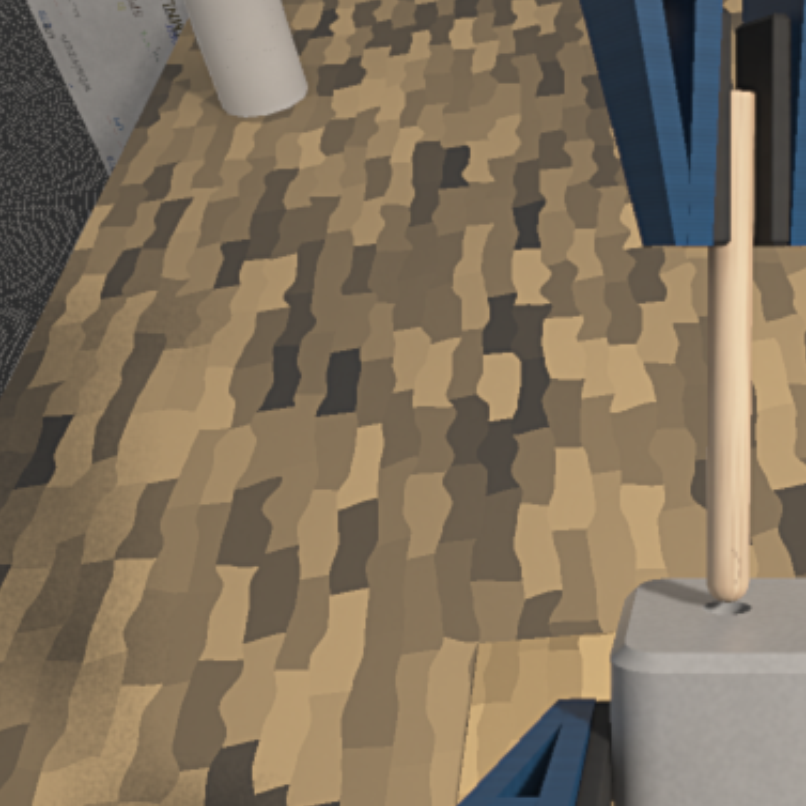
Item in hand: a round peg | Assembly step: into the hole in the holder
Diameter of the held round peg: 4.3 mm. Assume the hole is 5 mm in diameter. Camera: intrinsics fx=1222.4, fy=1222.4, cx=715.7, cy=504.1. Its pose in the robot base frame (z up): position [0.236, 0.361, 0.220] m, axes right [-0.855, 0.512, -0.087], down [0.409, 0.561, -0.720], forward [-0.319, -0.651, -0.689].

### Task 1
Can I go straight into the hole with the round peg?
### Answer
Yes. It's lined up and straight, so push it straight in.
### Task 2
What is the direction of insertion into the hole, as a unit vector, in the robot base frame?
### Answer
[0.34, 0.42, -0.84]
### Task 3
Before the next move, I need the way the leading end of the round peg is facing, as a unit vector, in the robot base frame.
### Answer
[0.35, 0.42, -0.84]
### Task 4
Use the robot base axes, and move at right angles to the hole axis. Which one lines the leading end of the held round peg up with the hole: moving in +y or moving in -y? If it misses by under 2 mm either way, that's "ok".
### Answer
ok
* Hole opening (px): (726, 607)
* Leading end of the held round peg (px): (727, 601)
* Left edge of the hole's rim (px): (702, 607)
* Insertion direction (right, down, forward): [0.00, 0.98, 0.20]
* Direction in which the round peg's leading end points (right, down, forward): [-0.01, 0.98, 0.19]
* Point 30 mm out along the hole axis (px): (727, 308)
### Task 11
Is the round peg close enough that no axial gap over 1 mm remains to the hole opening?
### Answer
Yes
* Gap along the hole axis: 0.6 mm
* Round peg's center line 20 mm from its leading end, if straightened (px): (727, 404)
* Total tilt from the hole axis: 0°
